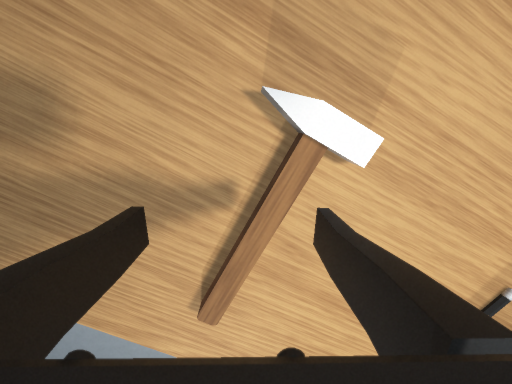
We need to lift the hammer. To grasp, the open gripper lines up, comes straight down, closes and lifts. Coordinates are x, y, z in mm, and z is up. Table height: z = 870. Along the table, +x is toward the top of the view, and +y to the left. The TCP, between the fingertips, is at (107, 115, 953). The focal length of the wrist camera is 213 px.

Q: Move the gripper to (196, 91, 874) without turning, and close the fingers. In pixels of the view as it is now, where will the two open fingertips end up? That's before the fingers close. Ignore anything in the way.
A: (207, 76) and (325, 79)

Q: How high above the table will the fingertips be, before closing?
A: 4 mm

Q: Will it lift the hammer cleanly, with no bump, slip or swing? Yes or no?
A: No

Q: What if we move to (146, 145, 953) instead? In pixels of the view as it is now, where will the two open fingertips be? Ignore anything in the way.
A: (74, 153) and (263, 156)

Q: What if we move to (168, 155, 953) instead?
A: (38, 105) and (241, 109)

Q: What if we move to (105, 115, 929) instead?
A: (164, 212) and (304, 213)

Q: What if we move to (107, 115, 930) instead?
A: (163, 209) and (304, 210)

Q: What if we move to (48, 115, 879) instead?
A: (192, 246) and (288, 246)

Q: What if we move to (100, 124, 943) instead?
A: (141, 228) and (294, 229)

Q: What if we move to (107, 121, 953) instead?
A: (136, 225) and (305, 226)
